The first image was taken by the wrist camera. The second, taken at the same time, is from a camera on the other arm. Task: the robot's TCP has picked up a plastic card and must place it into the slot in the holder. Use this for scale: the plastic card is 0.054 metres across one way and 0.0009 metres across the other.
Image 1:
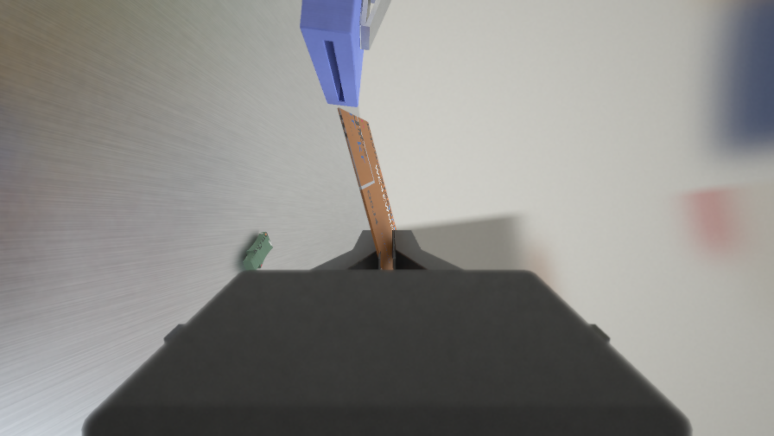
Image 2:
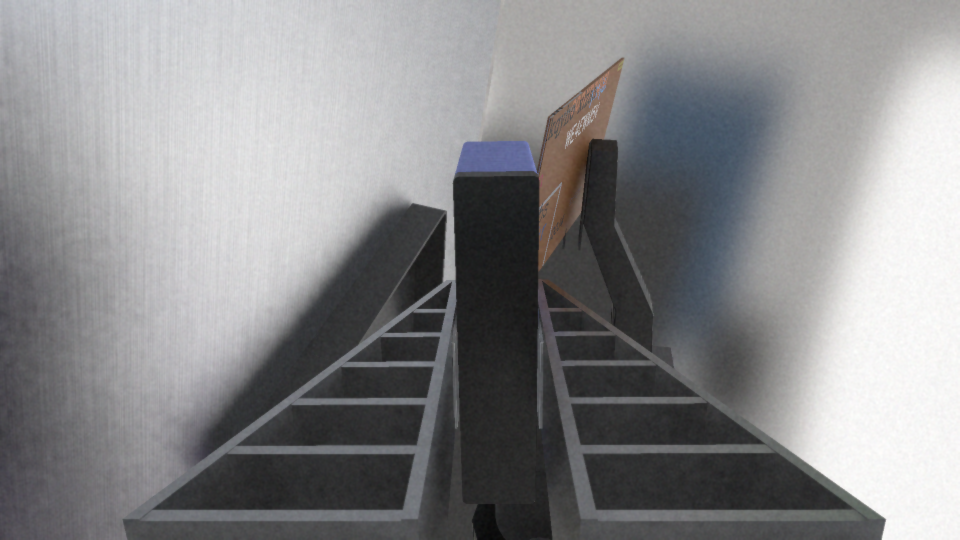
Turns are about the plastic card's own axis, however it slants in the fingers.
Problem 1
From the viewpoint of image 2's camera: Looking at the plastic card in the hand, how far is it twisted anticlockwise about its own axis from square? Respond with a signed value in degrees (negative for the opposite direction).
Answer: -8
